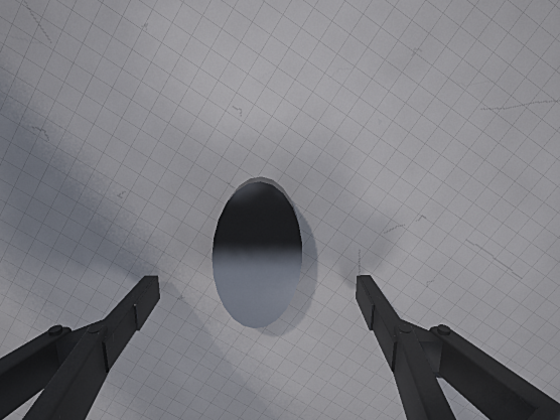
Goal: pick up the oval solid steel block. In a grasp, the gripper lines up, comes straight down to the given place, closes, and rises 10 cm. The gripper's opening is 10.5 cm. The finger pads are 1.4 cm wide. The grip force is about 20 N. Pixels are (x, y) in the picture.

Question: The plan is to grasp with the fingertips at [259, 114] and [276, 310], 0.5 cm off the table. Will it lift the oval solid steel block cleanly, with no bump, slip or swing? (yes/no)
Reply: no
